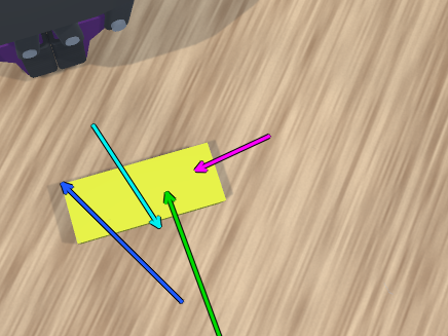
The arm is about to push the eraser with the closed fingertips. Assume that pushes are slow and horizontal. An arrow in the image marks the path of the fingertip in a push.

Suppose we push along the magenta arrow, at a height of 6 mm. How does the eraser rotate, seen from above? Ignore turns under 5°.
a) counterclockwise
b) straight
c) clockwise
b
